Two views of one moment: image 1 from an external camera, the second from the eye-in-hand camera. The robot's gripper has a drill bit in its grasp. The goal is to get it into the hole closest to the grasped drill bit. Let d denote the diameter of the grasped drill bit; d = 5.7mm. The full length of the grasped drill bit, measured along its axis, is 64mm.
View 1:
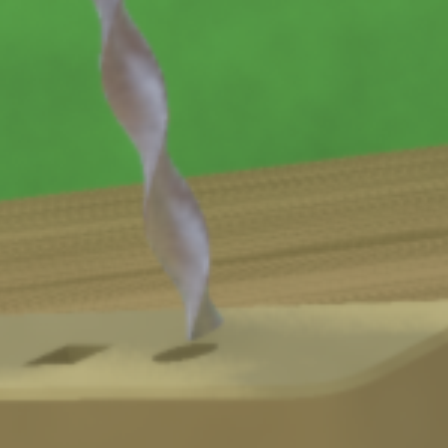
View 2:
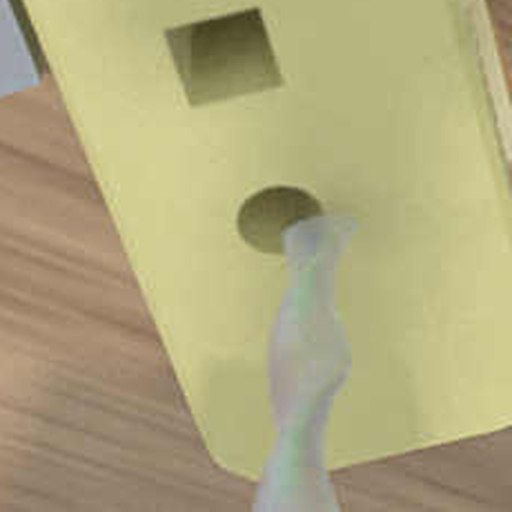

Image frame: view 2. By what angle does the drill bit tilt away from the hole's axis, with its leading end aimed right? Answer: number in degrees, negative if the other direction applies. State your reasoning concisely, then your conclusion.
Leading end at (320, 230)
20 mm back along its center line: (304, 444)
If it were straight, that would be at (337, 441)
The difference has a component of 32.8 px left
At about 16.28 px/mm, that's 32.8 / 16.28 = 2.0 mm
Its tail end leans asin(2.0 / 20) = 6° that way, so its leading end points right
So: 6
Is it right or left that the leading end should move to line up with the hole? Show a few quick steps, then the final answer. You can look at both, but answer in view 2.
Leading end at (320, 230), hole at (280, 220)
Gap along the axis ≈ 1.4 mm
Pushed straight in, it lands at (319, 217)
Its miss has a component of 39.2 px right
Scale that way ≈ 13.95 px/mm
Offset = 39.2 / 13.95 = 2.8 mm
So: left
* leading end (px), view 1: (205, 329)
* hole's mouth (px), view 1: (185, 352)
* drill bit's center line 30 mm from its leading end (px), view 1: (116, 24)
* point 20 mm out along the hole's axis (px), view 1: (141, 143)
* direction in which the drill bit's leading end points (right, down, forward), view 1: [0.28, 0.94, 0.21]
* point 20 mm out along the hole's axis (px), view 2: (290, 428)
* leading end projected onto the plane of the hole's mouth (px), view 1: (208, 343)
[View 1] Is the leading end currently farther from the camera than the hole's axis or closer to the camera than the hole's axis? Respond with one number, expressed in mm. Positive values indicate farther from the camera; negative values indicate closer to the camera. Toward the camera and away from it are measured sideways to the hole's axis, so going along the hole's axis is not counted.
1.7
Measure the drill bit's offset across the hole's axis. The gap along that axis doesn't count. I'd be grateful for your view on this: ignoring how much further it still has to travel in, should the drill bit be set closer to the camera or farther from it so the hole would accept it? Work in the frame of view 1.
closer
